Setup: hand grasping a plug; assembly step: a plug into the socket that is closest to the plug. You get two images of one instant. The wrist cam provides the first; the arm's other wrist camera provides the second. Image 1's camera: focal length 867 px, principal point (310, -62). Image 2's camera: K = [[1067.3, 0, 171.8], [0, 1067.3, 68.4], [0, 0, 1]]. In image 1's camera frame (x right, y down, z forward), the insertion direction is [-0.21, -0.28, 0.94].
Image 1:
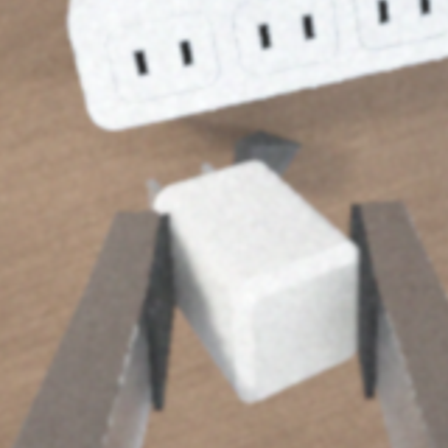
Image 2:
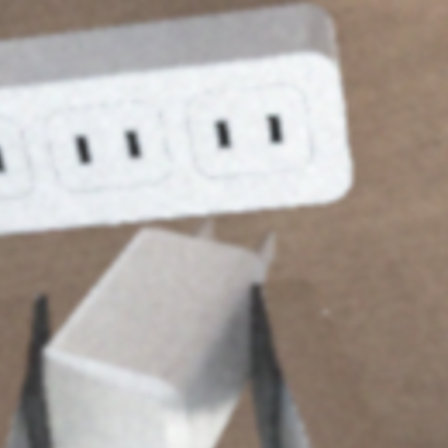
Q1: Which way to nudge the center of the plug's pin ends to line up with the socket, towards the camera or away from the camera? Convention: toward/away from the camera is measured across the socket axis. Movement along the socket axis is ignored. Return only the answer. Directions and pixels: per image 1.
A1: towards
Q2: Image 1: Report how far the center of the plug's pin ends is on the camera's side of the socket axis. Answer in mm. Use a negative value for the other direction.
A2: -6
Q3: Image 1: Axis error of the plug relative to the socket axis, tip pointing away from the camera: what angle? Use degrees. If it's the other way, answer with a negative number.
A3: 2
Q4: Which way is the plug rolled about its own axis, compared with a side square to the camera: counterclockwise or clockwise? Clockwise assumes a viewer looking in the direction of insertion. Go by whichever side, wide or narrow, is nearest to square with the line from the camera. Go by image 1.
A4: clockwise
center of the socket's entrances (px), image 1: (163, 58)
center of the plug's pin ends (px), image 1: (178, 184)
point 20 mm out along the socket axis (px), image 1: (167, 89)
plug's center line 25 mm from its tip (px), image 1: (227, 239)
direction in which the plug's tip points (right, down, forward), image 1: [-0.51, -0.20, 0.83]
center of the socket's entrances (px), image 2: (249, 132)
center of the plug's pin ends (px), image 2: (240, 234)
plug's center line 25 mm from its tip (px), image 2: (188, 311)
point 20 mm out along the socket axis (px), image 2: (246, 172)
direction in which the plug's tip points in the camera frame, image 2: [0.41, -0.42, 0.81]
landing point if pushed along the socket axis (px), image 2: (248, 110)
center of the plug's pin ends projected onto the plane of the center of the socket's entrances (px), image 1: (165, 77)
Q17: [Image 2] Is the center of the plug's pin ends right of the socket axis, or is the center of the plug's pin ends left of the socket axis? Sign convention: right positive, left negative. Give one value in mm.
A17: -1
